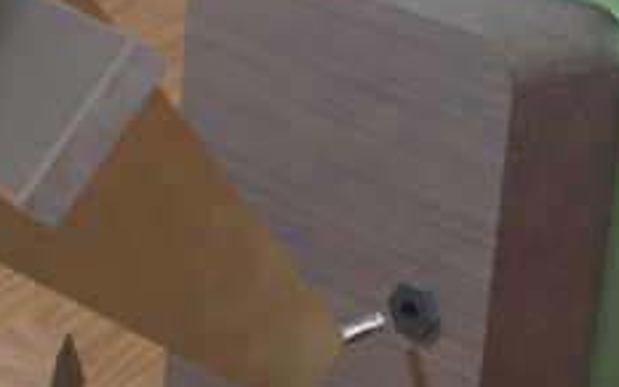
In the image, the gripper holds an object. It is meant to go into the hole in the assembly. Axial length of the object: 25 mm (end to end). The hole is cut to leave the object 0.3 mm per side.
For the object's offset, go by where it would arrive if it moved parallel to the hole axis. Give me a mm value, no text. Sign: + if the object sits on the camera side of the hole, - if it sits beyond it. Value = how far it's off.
-3
